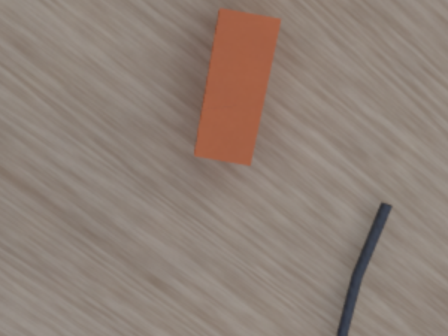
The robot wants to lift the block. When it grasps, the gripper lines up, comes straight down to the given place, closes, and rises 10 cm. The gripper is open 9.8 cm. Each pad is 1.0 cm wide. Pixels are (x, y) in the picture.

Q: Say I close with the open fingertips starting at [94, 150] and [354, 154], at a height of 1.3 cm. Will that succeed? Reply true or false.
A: true
